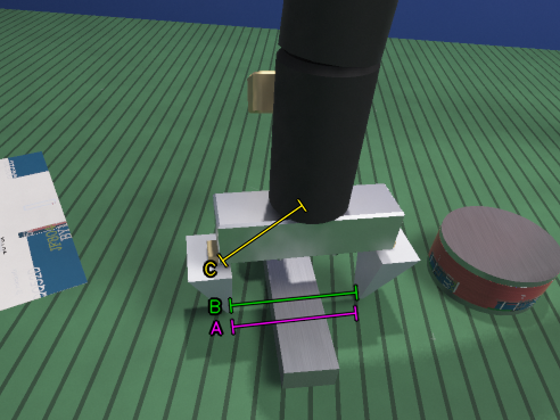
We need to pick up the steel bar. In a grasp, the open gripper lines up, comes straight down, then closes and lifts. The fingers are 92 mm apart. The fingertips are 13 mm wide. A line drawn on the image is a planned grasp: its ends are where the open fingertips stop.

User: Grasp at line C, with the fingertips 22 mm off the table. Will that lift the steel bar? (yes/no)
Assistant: no
